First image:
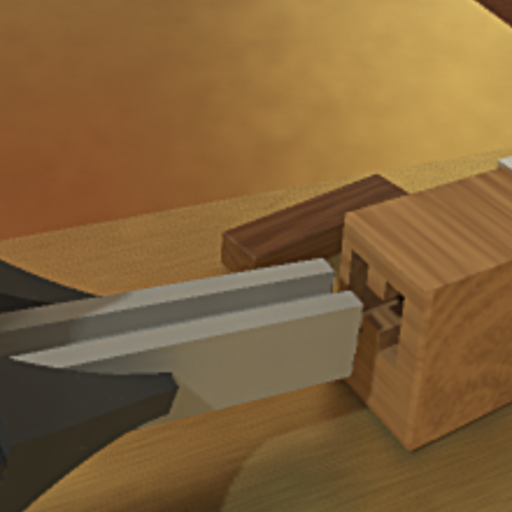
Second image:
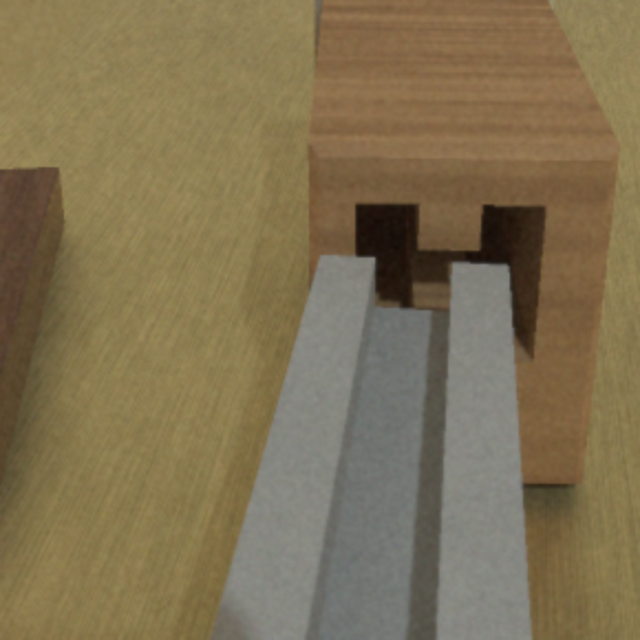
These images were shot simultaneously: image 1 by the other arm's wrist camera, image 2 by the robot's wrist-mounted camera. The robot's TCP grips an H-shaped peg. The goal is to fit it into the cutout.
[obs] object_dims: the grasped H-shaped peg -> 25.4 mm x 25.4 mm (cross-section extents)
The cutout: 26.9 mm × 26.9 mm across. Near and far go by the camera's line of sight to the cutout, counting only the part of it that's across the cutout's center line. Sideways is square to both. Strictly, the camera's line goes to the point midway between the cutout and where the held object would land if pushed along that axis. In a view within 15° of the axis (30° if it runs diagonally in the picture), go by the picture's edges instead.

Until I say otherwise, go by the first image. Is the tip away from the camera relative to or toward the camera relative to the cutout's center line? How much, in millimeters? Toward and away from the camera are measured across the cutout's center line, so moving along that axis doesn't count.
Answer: Away, 5.9 mm
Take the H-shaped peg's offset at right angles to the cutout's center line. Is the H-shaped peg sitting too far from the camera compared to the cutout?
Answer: Yes
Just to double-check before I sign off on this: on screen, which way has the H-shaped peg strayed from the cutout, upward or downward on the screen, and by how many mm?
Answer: Upward, 1.6 mm
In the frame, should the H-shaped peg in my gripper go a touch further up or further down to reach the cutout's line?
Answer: down
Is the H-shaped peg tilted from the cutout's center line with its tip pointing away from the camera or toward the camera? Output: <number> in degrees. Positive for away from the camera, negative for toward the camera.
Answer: -1
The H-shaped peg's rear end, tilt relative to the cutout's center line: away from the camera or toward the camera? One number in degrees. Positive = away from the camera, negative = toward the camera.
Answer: +1
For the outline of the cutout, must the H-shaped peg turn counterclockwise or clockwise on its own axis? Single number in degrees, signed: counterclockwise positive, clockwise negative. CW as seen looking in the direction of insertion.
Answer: -1
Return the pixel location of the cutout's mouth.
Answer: (373, 308)
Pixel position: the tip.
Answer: (339, 315)
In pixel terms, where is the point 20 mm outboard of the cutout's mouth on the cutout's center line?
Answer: (317, 329)
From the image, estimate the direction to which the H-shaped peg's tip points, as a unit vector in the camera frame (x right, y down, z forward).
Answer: [0.87, -0.06, 0.49]
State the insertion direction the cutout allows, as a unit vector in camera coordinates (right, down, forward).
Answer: [0.83, -0.17, 0.54]
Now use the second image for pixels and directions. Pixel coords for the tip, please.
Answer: (412, 337)
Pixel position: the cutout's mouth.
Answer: (446, 285)
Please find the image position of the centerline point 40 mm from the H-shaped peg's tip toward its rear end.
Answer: (390, 548)
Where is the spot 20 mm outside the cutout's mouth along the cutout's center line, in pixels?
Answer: (458, 374)
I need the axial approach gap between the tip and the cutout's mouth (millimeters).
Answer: 8.4 mm
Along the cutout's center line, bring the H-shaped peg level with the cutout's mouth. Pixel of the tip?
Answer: (409, 302)
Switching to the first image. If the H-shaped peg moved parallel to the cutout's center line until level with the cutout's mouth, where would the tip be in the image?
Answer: (362, 306)
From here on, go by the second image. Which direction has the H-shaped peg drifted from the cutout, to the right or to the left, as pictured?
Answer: It has drifted to the left.
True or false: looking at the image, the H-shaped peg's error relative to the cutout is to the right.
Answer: False
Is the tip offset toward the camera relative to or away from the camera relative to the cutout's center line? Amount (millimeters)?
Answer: Away, 2.4 mm
